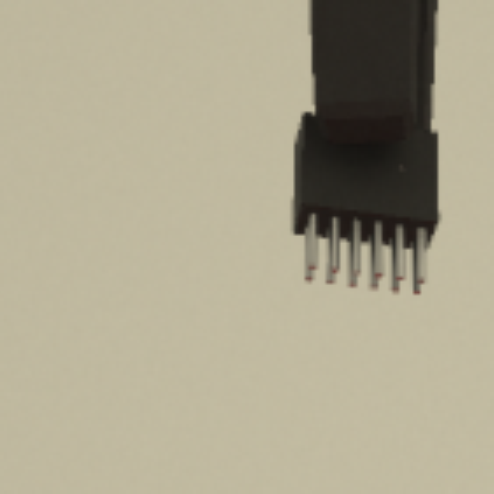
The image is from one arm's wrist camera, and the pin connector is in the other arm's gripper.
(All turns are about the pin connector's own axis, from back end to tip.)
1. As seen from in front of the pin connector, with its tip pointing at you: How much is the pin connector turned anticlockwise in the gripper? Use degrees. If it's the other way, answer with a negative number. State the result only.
-18.2
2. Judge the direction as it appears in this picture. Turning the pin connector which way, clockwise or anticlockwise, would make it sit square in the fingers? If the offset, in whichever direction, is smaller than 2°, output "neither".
anticlockwise
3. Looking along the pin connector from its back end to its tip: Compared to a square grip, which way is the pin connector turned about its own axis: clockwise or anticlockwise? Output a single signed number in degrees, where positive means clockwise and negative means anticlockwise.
-18.2
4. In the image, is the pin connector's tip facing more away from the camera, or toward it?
toward
